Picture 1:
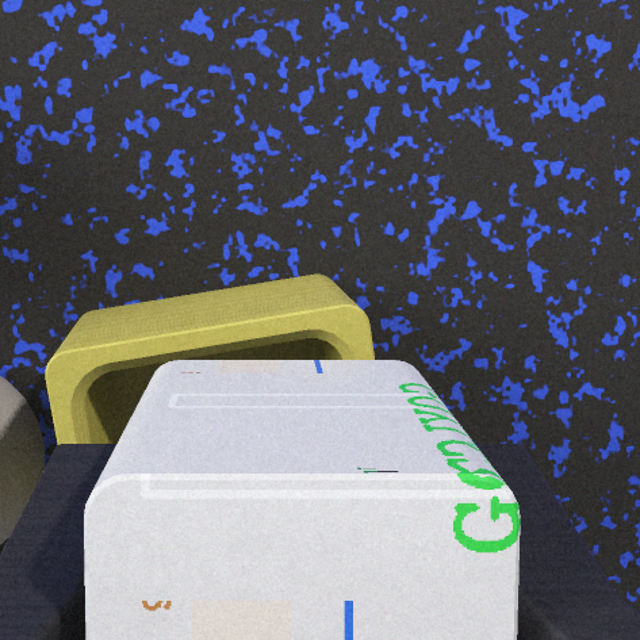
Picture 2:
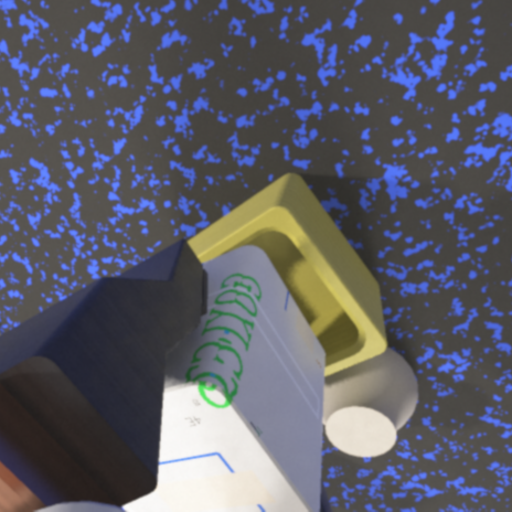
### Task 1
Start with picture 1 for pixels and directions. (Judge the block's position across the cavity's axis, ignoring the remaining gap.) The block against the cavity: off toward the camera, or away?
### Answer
toward the camera
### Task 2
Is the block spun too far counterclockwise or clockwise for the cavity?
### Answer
Clockwise
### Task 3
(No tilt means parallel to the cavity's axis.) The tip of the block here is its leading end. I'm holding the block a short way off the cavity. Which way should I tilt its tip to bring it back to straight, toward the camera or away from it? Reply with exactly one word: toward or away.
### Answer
toward
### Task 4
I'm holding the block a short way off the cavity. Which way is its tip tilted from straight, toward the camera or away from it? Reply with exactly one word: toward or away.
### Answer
away
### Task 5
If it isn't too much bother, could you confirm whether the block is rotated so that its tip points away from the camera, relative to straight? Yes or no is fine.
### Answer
Yes
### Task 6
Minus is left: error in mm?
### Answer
9 mm
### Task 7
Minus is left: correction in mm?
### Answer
-9 mm
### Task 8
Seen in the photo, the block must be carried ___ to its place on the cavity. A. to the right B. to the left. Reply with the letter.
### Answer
B
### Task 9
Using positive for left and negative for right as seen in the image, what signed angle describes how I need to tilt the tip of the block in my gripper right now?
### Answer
4°
